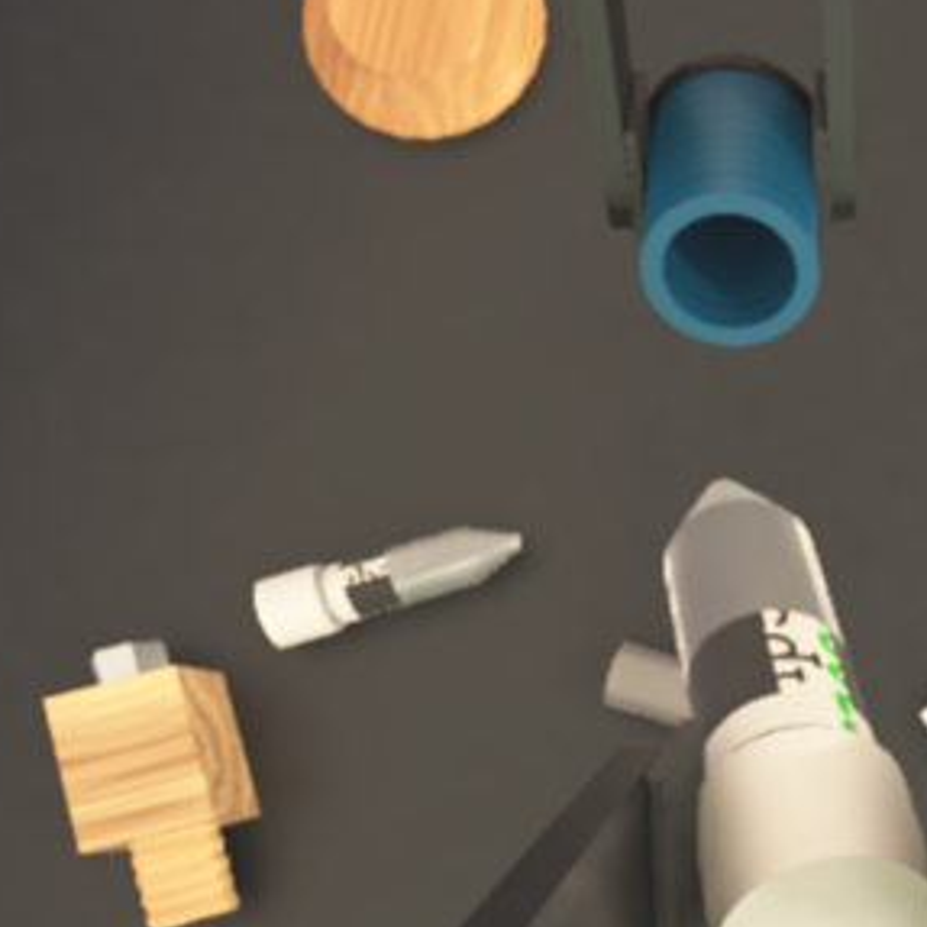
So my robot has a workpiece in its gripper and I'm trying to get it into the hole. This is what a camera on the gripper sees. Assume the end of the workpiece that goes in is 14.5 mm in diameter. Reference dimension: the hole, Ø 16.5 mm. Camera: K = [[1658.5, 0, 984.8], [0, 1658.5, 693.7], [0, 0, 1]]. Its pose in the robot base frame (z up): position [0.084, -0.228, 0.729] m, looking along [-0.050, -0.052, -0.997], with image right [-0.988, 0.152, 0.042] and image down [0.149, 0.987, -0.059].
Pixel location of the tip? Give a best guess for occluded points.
x=723, y=495
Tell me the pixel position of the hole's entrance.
x=730, y=272
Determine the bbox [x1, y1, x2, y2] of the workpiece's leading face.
[705, 479, 740, 510]
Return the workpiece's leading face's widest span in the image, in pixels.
35
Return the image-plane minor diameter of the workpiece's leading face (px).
30
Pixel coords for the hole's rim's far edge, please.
x=728, y=328
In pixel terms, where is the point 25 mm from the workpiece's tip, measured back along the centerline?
x=757, y=633
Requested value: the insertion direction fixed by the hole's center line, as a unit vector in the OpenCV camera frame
[-0.09, -0.74, 0.67]
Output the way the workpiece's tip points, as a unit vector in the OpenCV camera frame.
[-0.24, -0.60, 0.76]
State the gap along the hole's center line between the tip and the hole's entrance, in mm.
44
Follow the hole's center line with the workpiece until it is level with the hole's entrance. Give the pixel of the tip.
x=730, y=255
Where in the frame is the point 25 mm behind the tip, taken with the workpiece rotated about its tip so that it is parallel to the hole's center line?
x=718, y=671
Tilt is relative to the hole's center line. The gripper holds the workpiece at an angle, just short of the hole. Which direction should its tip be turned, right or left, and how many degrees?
Right, 8 degrees
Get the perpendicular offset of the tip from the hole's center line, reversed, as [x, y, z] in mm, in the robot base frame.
[0.5, 1.4, -1.8]
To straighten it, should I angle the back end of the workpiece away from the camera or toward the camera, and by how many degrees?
Away from the camera, 10 degrees
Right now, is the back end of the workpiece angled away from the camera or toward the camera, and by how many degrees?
Toward the camera, 10 degrees
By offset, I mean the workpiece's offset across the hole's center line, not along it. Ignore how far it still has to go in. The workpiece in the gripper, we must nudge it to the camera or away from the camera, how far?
Away from the camera, 2 mm.
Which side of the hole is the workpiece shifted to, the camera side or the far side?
The camera side, 2 mm.
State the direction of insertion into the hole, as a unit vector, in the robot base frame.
[-0.06, -0.78, -0.63]
